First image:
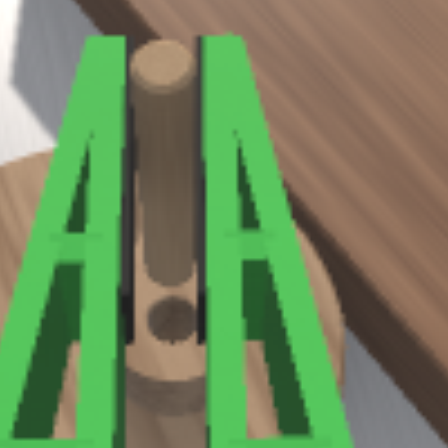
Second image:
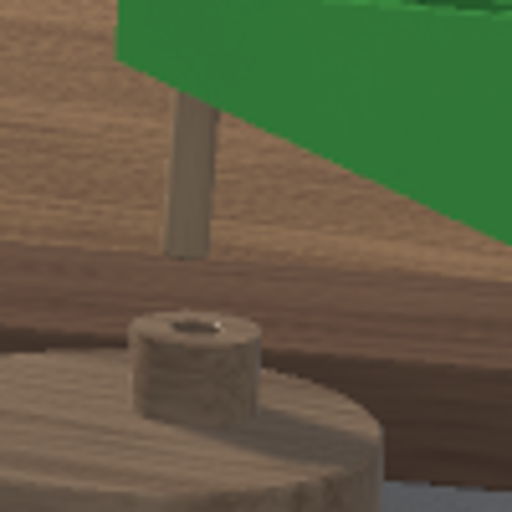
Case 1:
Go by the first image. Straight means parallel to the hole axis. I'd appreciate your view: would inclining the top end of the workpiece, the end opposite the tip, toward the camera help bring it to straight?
No

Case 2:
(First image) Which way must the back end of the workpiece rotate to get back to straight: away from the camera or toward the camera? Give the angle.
Away from the camera, 2.5°

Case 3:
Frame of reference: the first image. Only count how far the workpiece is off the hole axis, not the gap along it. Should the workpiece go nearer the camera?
Yes

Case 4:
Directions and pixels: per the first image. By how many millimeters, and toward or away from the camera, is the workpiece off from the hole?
2.4 mm away from the camera.

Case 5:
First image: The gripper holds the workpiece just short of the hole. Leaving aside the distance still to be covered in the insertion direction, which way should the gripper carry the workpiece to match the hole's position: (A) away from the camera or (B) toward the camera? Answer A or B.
B
